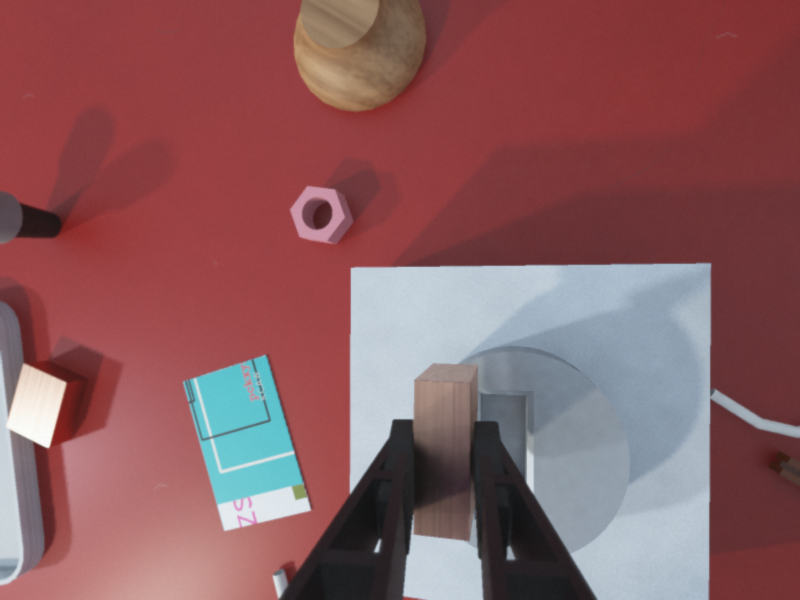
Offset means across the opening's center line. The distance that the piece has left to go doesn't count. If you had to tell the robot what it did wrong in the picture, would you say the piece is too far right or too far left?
I'd say it's too far left.
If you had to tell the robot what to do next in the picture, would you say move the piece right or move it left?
I'd say move it right.
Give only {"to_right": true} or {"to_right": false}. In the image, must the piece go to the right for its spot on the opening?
{"to_right": true}
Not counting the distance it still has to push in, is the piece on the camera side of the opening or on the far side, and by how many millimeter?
On the camera side, 10 mm.
